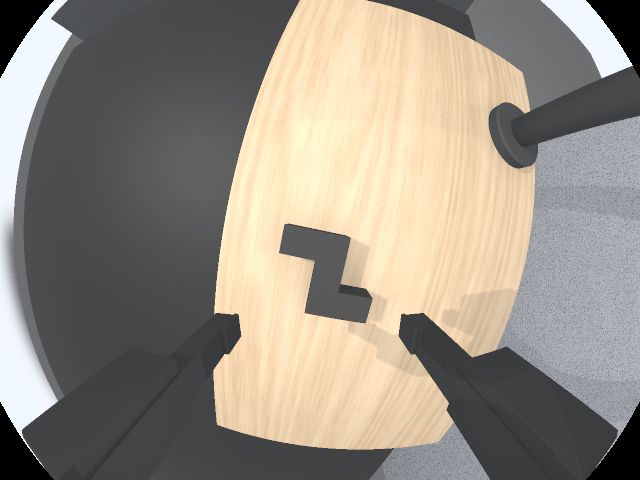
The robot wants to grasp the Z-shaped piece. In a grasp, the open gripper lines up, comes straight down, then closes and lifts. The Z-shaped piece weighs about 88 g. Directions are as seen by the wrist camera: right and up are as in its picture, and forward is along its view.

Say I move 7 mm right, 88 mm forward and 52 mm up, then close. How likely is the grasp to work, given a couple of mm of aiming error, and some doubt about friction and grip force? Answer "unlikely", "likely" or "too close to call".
unlikely

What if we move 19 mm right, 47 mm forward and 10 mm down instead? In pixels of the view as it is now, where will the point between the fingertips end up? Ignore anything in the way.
(346, 315)

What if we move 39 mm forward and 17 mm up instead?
(319, 281)
